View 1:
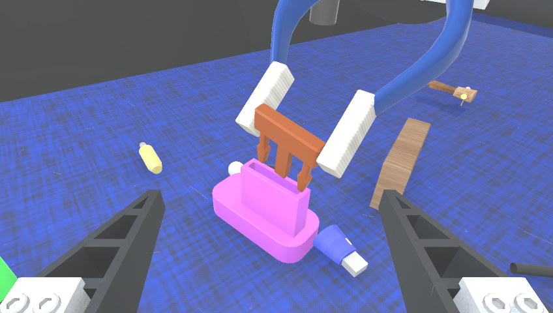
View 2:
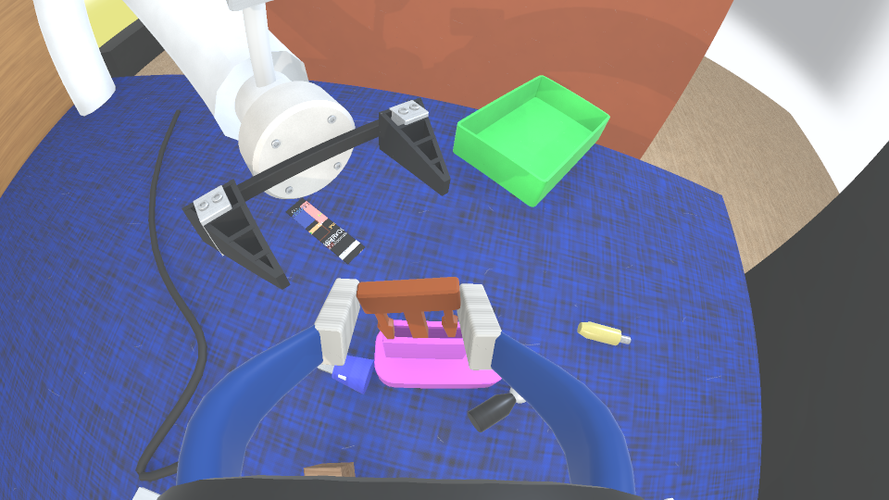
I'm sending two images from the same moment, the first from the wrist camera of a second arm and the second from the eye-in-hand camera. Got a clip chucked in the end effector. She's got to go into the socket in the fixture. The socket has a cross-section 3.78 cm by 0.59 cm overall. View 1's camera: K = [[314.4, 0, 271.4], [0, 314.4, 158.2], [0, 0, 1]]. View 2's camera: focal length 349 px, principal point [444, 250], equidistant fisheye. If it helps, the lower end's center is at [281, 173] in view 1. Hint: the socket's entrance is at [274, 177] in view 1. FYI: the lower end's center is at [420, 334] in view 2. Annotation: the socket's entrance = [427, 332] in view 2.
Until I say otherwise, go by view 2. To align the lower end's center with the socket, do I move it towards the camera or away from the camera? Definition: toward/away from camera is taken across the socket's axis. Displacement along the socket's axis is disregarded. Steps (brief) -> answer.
View 2: lower end at [420, 334], socket at [427, 332]
View 1: lower end at [281, 173], socket at [274, 177]
Let g be the gap along the axis, d the offset away from view 2's camera, and s the offset to the right in view 2
s ≈ -3.2 mm
In view 2 it looks -1.6 mm out along the axis: 0.31 g + 0.95 d + 0.03 s = -1.6
In view 1 it looks 2.5 mm out along the axis: 0.76 g - 0.45 d + 0.47 s = 2.5
Solving: g = 3.6 mm, d = -2.8 mm
Answer: away
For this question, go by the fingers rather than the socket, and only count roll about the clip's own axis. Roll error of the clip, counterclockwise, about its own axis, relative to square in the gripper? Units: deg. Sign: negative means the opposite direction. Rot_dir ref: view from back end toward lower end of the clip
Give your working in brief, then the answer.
Across its lower end, its midline runs from [387, 335] to [455, 332]
Square in the fingers, that would run from [387, 335] to [455, 331]
So it's rolled about 1° clockwise
Answer: -1
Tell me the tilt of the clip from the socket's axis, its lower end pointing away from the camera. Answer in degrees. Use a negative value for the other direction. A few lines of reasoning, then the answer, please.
Lower end at [420, 334]
30 mm back along its center line: [410, 300]
If it were straight, that would be at [424, 311]
The difference has a component of 9.7 px away from the camera
At about 2.29 px/mm, that's 9.7 / 2.29 = 4.2 mm
Its back end leans asin(4.2 / 30) = 8° that way, so its lower end points towards the camera
Answer: -8
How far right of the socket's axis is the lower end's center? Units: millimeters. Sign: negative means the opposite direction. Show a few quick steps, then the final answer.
Lower end at [420, 334], socket at [427, 332]
Gap along the axis ≈ 3.6 mm
Pushed straight in, it lands at [420, 336]
Its miss has a component of 6.5 px left
Scale that way ≈ 2.05 px/mm
Offset = 6.5 / 2.05 = 3.2 mm
Answer: -3.2
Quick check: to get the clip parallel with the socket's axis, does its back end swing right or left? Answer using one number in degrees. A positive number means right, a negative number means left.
+12
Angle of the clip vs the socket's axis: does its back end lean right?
no
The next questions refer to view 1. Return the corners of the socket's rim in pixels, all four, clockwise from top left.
[247, 166], [253, 161], [303, 189], [297, 194]
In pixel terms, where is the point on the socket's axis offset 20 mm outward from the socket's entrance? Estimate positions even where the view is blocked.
[275, 149]
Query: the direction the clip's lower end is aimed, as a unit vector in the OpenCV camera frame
[-0.07, 0.62, 0.78]
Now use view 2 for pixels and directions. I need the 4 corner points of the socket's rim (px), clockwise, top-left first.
[389, 325], [465, 327], [466, 338], [389, 336]
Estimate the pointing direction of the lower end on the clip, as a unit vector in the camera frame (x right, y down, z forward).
[0.09, 0.65, 0.75]
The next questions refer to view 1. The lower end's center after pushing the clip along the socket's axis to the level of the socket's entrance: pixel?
[281, 178]
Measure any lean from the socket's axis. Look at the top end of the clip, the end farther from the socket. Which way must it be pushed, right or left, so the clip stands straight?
Left
